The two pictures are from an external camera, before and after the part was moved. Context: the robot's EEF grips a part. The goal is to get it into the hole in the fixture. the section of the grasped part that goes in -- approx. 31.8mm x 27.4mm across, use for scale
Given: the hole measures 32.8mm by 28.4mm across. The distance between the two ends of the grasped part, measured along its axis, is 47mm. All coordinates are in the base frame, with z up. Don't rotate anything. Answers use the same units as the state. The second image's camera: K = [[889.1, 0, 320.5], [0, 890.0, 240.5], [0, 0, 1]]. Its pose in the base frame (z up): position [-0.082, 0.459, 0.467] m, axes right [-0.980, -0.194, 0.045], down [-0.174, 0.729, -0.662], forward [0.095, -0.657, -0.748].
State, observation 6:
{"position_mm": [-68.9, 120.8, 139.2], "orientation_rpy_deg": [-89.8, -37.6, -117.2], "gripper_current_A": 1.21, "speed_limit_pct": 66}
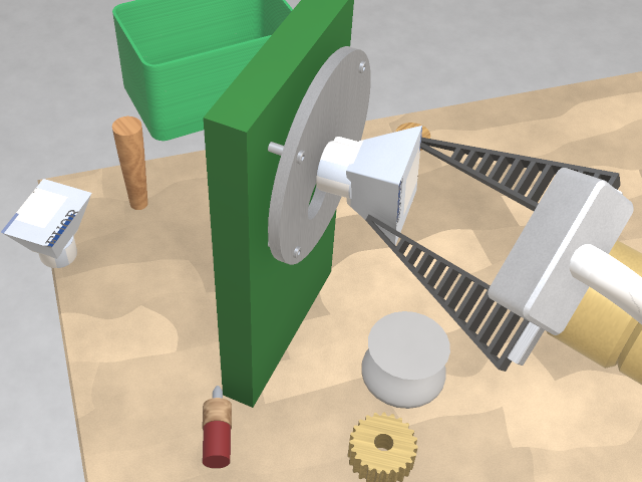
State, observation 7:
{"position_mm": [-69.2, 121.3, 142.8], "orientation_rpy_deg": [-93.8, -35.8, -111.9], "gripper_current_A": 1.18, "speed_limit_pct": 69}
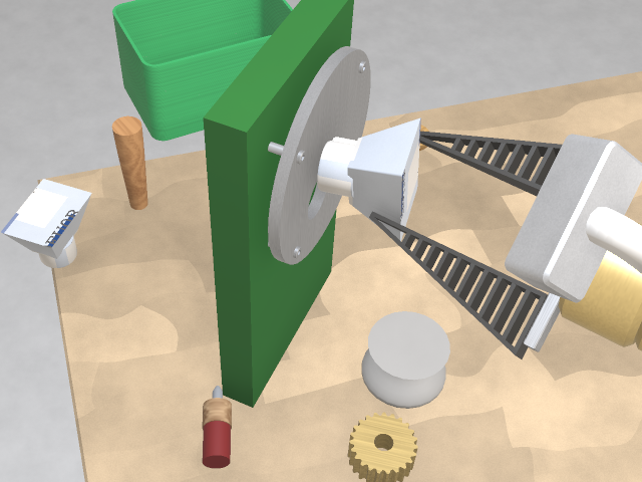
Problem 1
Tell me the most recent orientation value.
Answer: [-93.8, -35.8, -111.9]
